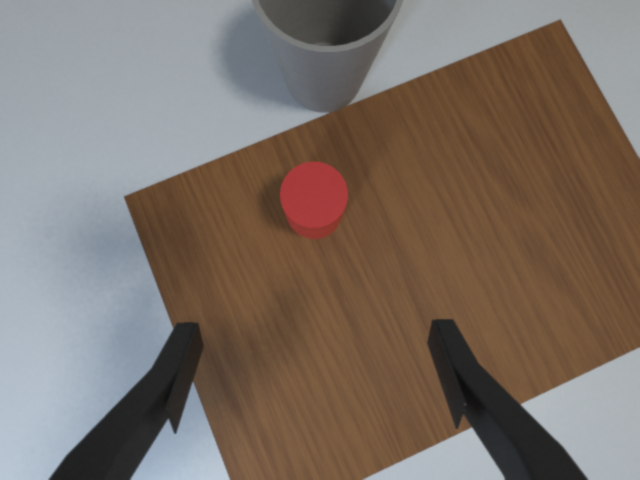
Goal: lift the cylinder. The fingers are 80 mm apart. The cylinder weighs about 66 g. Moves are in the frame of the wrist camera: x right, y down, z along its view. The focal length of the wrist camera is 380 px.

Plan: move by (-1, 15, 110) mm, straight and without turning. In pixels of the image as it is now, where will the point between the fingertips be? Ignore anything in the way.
(315, 314)

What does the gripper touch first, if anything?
Nothing
